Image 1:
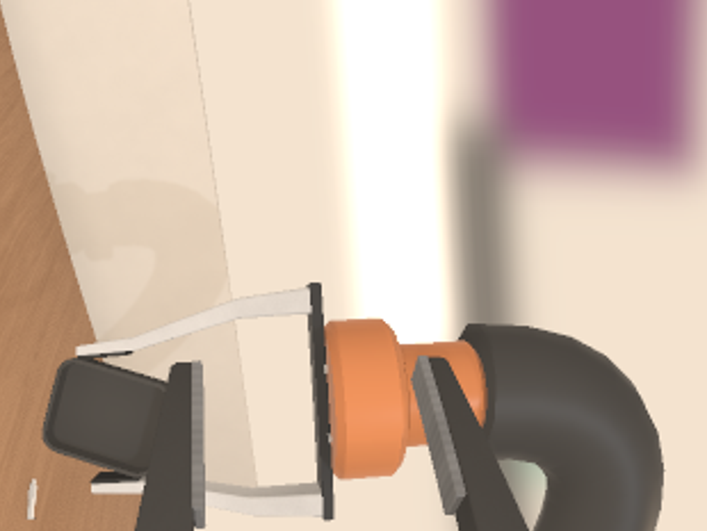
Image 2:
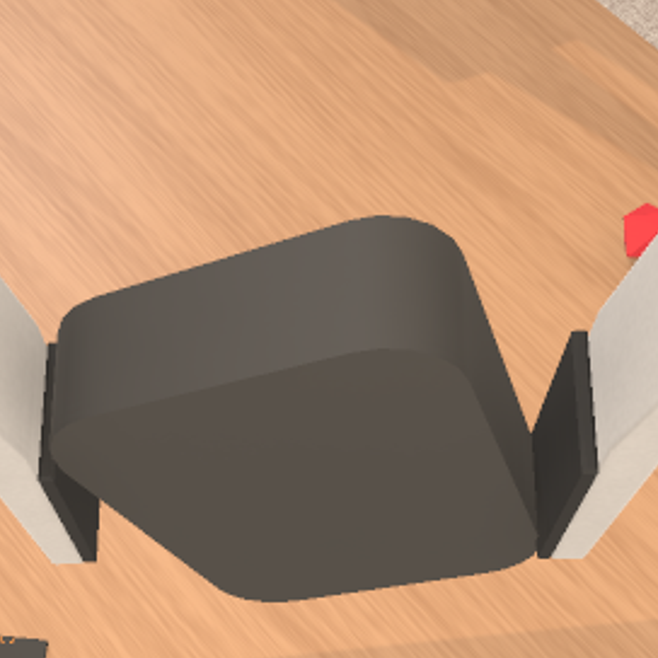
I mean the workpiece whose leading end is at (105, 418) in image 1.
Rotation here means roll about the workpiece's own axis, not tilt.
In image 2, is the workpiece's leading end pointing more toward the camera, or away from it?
away
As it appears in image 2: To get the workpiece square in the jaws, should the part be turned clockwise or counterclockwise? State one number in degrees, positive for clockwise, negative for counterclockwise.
21
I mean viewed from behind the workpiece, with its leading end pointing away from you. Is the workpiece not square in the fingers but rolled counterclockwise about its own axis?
yes
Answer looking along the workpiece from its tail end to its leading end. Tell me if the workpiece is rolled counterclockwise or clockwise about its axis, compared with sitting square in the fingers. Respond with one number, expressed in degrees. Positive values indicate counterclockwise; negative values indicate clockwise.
21
